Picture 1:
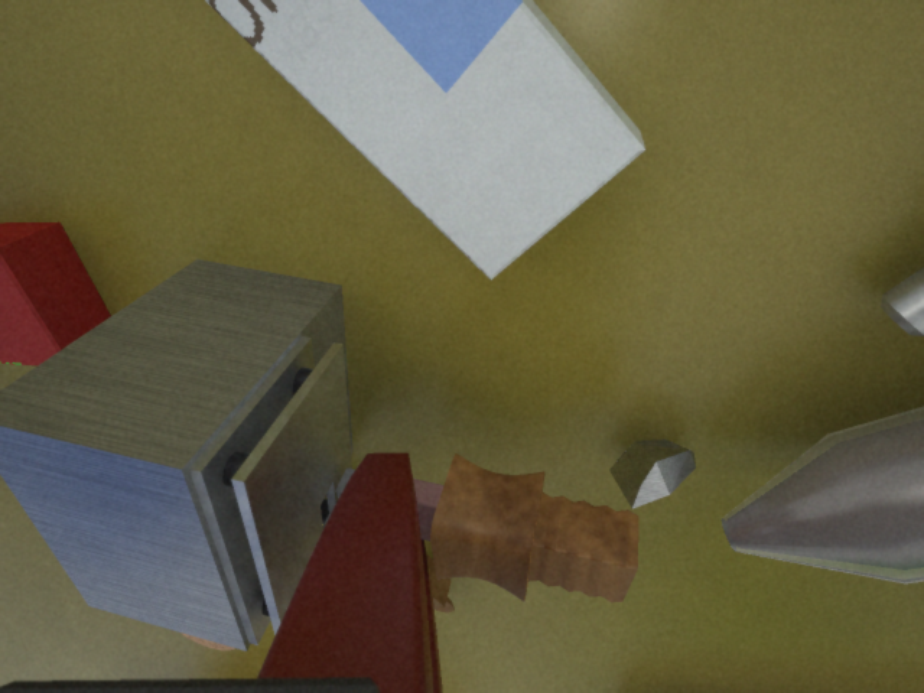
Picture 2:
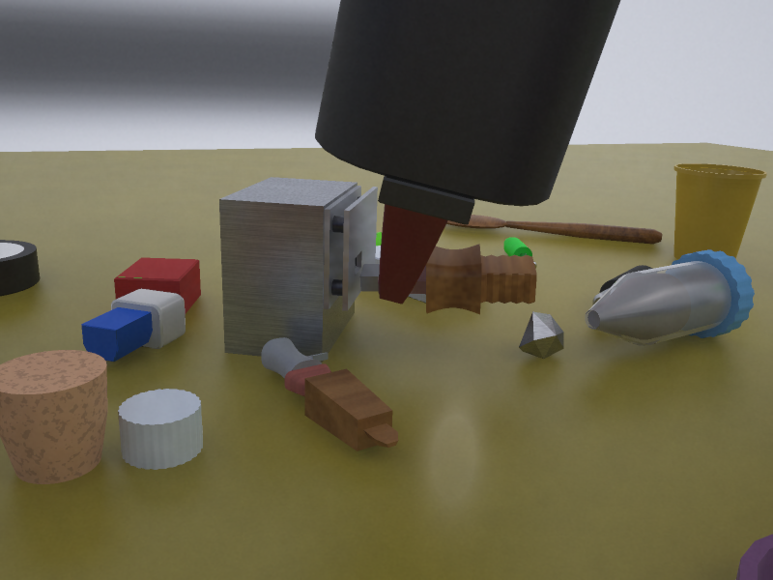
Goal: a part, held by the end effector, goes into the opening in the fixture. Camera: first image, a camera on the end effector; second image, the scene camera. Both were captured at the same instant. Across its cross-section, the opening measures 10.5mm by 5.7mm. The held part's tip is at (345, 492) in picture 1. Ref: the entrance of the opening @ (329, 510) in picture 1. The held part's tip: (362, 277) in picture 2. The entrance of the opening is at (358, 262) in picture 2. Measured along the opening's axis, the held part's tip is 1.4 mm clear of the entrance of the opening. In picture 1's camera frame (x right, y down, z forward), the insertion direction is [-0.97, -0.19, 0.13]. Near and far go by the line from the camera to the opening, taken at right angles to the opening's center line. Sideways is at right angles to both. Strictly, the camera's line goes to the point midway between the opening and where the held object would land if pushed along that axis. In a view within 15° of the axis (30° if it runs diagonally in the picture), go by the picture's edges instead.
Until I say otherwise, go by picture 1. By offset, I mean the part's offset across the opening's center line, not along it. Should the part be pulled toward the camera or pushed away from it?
pulled

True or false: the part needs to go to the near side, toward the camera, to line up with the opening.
True

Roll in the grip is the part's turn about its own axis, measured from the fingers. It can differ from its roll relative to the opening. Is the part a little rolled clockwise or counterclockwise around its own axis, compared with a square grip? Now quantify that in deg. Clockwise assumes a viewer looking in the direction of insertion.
0°

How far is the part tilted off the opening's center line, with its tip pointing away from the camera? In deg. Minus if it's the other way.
+5

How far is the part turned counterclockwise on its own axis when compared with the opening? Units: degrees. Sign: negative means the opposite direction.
+9
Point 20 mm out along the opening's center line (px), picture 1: (430, 535)
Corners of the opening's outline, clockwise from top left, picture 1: (333, 481), (337, 515), (324, 540), (320, 505)
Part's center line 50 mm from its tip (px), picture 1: (603, 553)
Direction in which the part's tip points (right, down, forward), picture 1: [-0.96, -0.15, 0.21]
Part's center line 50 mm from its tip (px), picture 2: (518, 278)
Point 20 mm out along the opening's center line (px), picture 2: (420, 267)
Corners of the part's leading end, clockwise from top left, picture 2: (363, 264), (364, 278), (360, 290), (360, 276)
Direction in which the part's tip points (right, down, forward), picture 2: [-1.00, -0.01, 0.09]
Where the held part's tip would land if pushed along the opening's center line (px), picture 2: (358, 277)
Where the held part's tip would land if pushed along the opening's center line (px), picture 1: (339, 491)
